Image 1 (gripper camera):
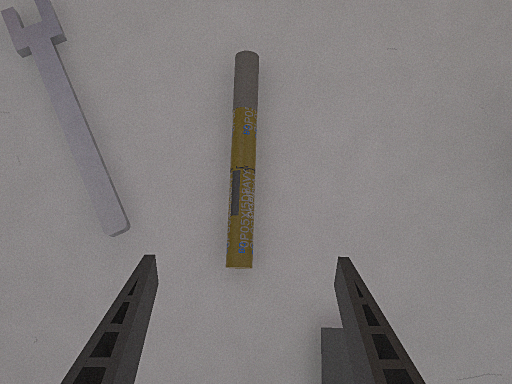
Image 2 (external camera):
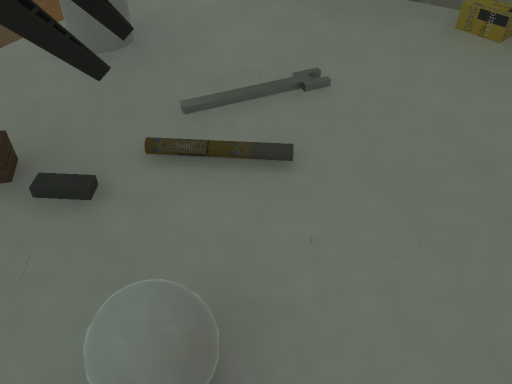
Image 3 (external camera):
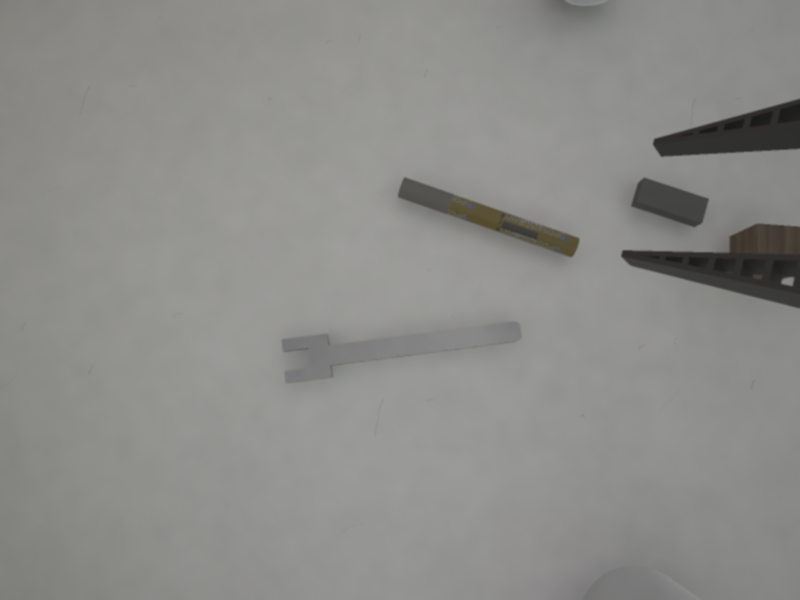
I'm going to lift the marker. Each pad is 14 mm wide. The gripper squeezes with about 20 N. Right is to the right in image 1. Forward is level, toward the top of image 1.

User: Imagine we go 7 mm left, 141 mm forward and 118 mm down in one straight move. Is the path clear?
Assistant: No
